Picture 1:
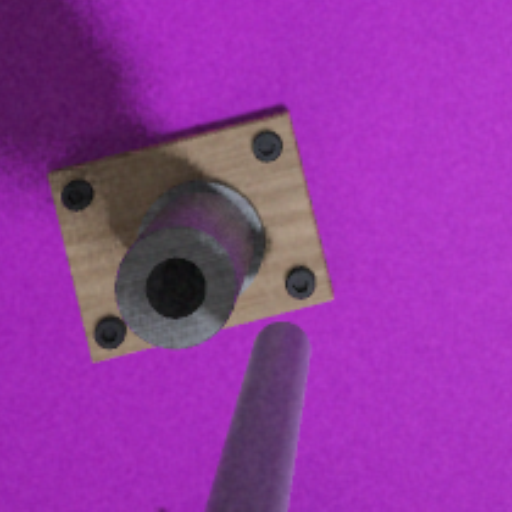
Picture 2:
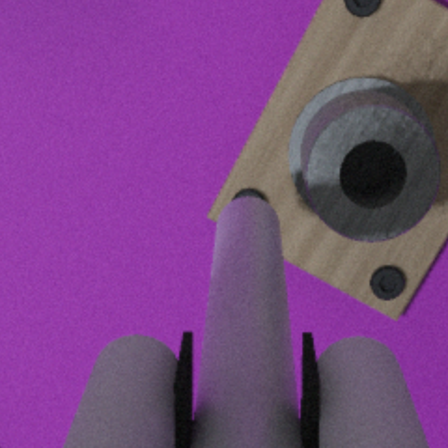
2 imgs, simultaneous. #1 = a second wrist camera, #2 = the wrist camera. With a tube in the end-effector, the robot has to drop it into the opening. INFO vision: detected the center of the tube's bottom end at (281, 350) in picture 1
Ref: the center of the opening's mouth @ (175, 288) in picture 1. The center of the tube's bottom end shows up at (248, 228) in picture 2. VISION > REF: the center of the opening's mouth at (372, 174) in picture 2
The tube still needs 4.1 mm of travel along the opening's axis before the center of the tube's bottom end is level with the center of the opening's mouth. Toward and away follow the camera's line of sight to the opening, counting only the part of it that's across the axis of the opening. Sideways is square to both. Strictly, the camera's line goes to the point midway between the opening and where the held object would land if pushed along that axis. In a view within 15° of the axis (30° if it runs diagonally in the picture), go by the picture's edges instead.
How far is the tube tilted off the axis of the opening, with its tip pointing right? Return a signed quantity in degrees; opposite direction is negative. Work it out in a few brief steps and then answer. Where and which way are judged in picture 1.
Tip at (281, 350)
30 mm back along its center line: (260, 448)
If it were straight, that would be at (260, 448)
The difference has a component of 0.0 px left
At about 7.23 px/mm, that's 0.0 / 7.23 = 0.0 mm
Its back end leans asin(0.0 / 30) = 0° that way
Answer: 0

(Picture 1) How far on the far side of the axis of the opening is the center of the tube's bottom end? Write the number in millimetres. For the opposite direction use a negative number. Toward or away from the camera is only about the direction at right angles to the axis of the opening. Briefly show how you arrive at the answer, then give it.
Tip at (281, 350), opening at (175, 288)
Gap along the axis ≈ 4.1 mm
Pushed straight in, it lands at (284, 340)
Its miss has a component of 10.4 px away from the camera
Scale that way ≈ 5.75 px/mm
Offset = 10.4 / 5.75 = 1.8 mm
Answer: +1.8
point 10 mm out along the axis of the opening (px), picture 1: (162, 311)
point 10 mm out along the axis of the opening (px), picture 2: (378, 185)
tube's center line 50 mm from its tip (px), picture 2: (247, 305)
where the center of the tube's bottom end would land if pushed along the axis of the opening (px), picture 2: (248, 223)
